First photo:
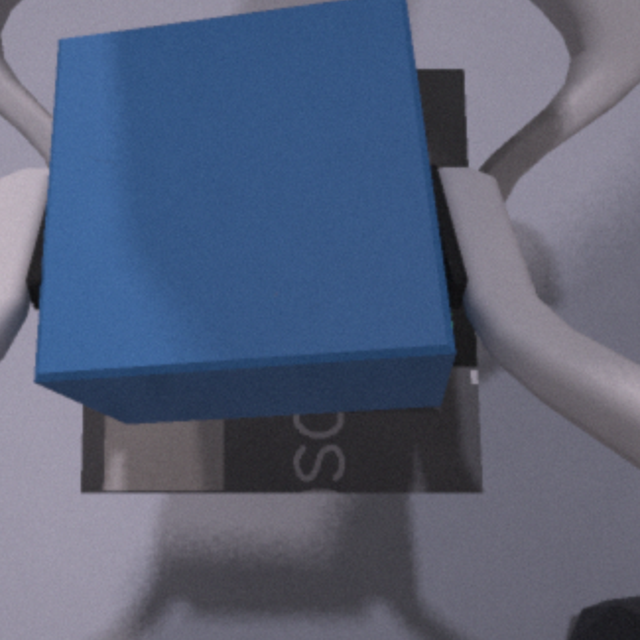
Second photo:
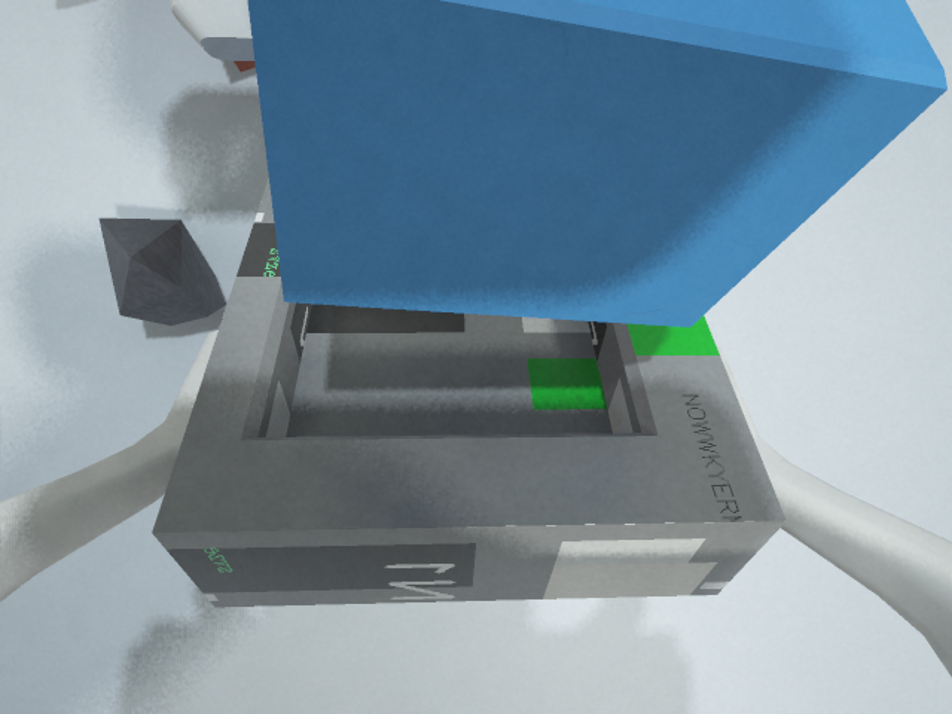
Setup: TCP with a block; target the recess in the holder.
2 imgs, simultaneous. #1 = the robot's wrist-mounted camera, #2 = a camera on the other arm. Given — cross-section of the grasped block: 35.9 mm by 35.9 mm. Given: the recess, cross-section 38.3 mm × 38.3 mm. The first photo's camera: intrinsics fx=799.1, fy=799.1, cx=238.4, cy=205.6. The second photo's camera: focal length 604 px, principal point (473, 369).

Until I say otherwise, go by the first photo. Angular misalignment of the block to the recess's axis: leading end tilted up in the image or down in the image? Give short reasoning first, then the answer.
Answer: Leading end at (272, 267)
20 mm back along its center line: (243, 204)
If it were straight, that would be at (278, 252)
The difference has a component of 49.8 px up in the image
At about 10.01 px/mm, that's 49.8 / 10.01 = 5.0 mm
Its back end leans asin(5.0 / 20) = 14° that way, so its leading end points down in the image
So: Down
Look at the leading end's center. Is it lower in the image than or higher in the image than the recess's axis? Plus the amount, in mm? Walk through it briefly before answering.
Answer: Leading end at (272, 267), recess at (293, 268)
Gap along the axis ≈ 16.8 mm
Pushed straight in, it lands at (268, 275)
Its miss has a component of 7.6 px down in the image
Scale that way ≈ 6.96 px/mm
Offset = 7.6 / 6.96 = 1.1 mm
So: Lower, 1.1 mm
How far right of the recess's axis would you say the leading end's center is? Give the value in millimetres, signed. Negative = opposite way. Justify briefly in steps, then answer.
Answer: Leading end at (272, 267), recess at (293, 268)
Gap along the axis ≈ 16.8 mm
Pushed straight in, it lands at (268, 275)
Its miss has a component of 24.7 px left
Scale that way ≈ 6.95 px/mm
Offset = 24.7 / 6.95 = 3.6 mm
So: -3.6
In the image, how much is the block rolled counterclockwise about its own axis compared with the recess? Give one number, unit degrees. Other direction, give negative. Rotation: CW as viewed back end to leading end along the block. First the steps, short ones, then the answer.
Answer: Across its leading end, its midline runs from (136, 279) to (415, 254)
Matched to the recess, that would run from (137, 272) to (416, 262)
So it's rolled about 3° counterclockwise
So: 3
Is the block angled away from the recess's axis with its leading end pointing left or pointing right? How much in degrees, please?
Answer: Right, 10°
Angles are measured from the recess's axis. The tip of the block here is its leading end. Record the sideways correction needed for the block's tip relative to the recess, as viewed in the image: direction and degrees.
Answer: Left, 10°
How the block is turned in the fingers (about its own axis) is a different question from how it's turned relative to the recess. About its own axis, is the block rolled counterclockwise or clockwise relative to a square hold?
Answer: Counterclockwise
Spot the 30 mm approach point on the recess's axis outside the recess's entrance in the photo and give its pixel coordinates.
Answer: (309, 248)
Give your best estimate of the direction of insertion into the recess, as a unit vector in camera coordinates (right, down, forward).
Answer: [0.01, 0.15, 0.99]
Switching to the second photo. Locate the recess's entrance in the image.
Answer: (450, 295)
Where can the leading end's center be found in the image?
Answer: (486, 162)
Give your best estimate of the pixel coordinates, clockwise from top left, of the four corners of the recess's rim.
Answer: (310, 200), (584, 202), (644, 426), (255, 430)
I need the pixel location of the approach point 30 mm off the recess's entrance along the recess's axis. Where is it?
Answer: (452, 22)
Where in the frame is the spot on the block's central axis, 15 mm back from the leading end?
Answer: (531, 21)
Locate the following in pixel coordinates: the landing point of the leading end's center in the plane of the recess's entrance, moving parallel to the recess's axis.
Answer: (479, 289)
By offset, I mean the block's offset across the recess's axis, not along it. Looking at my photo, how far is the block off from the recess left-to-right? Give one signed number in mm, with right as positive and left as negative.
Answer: +3.5 mm
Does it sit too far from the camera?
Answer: Yes.
